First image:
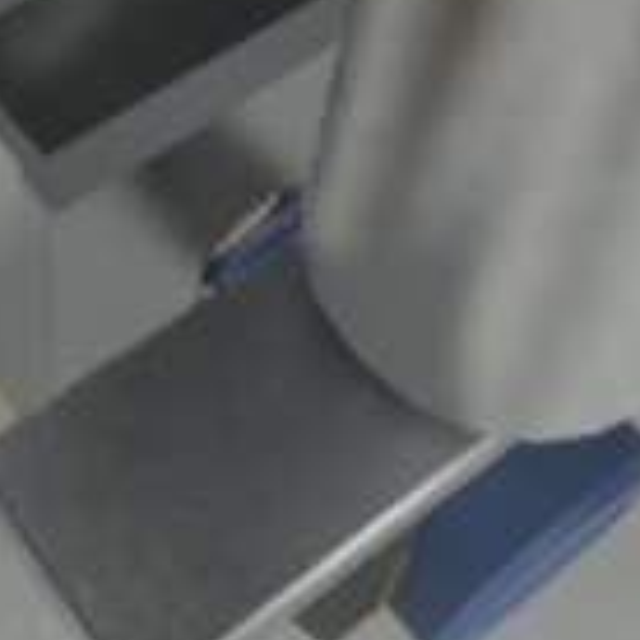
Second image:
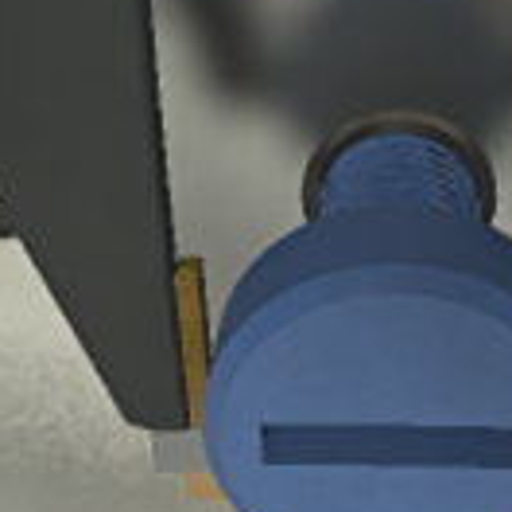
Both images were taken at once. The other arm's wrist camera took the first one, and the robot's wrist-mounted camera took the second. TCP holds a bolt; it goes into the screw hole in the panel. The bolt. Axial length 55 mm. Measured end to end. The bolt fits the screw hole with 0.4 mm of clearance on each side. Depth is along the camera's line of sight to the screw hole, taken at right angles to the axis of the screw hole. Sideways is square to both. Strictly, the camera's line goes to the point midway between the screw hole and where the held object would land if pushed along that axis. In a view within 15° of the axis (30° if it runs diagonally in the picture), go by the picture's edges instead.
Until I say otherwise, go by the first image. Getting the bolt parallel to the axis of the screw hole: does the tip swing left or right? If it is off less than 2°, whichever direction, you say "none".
none
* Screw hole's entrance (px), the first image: (264, 245)
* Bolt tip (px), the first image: (265, 246)
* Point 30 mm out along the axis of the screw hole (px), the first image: (412, 406)
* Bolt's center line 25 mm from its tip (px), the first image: (386, 380)
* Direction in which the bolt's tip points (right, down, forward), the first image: [-0.57, -0.65, 0.50]
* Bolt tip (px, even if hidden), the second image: (399, 199)
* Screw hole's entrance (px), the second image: (399, 197)
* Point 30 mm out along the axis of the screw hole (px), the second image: (399, 311)
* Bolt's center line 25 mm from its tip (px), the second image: (398, 293)
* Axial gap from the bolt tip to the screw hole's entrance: 0 mm
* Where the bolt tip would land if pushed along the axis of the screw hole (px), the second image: (399, 198)
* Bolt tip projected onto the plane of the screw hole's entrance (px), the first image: (264, 245)
